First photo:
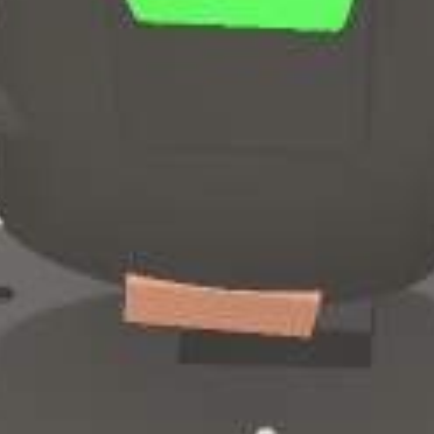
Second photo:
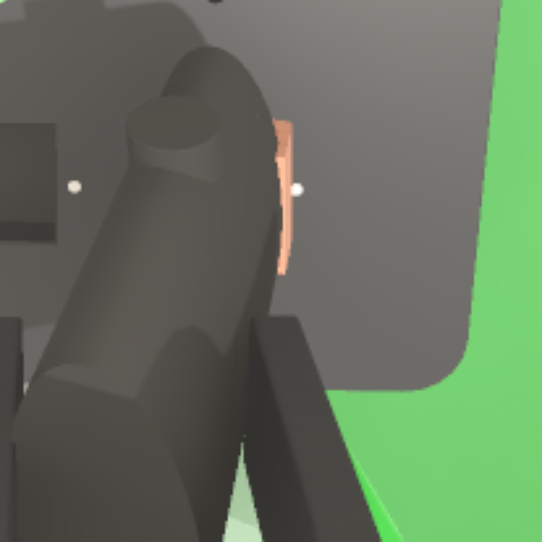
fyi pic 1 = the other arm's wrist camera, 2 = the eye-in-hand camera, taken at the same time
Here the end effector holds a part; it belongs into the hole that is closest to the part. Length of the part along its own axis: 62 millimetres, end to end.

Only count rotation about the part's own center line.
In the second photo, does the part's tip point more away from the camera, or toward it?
Away
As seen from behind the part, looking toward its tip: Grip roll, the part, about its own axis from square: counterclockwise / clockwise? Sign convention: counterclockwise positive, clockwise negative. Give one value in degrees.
+5
